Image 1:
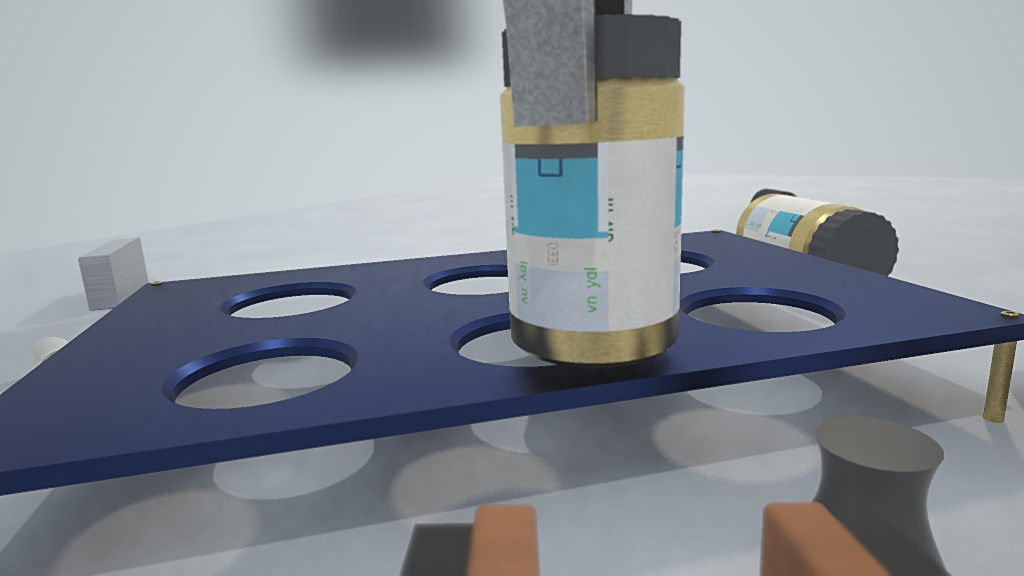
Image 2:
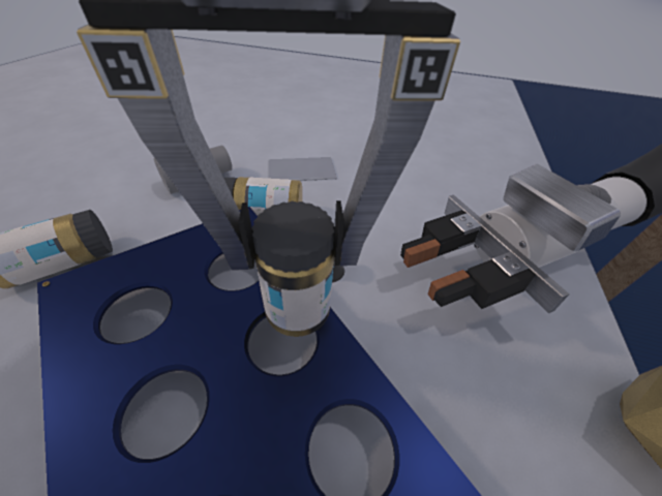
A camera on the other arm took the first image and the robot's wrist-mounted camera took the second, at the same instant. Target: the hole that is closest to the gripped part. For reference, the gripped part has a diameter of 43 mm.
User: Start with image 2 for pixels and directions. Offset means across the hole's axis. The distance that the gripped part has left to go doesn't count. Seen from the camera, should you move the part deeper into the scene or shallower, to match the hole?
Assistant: Shallower
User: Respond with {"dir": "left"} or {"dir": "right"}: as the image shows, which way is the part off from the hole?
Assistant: {"dir": "right"}
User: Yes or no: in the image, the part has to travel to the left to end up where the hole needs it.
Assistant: Yes
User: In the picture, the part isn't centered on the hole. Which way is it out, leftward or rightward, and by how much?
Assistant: Rightward, 12.2 mm
